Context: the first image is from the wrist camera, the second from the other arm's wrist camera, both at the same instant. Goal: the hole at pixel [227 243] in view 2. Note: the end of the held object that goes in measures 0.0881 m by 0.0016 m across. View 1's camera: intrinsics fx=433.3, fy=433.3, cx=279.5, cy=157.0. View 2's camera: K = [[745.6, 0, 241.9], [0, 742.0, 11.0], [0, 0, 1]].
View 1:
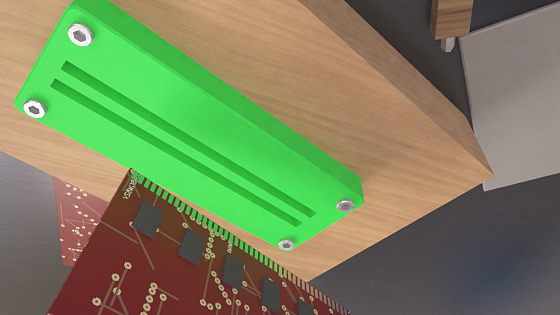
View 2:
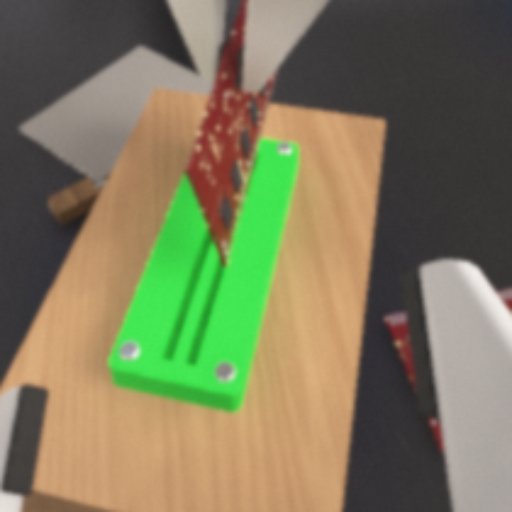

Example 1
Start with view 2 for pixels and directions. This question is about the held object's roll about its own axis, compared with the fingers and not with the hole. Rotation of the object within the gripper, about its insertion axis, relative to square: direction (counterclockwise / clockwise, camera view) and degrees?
counterclockwise, 8°
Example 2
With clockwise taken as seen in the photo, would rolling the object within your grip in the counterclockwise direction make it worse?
Yes
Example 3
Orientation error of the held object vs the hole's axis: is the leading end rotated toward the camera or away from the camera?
Away
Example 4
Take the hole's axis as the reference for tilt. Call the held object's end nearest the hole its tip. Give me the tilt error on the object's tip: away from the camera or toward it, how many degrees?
Away from the camera, 5°
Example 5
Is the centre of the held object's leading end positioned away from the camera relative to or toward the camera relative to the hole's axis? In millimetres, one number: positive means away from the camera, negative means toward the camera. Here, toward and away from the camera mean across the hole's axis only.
24.7
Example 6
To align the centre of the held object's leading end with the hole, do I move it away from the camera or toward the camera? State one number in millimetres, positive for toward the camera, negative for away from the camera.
24.7
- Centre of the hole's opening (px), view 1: [194, 164]
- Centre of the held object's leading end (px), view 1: [250, 247]
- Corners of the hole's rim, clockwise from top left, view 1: [56, 78], [302, 222], [295, 227], [50, 87]
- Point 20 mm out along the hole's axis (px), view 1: [183, 214]
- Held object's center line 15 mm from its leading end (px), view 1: [246, 284]
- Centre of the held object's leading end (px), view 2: [253, 156]
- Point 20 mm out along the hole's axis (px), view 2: [225, 204]
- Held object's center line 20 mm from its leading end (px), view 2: [242, 119]
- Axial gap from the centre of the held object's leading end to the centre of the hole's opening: 16.8 mm
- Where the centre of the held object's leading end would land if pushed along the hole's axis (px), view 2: [254, 188]
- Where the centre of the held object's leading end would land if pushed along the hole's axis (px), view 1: [253, 207]
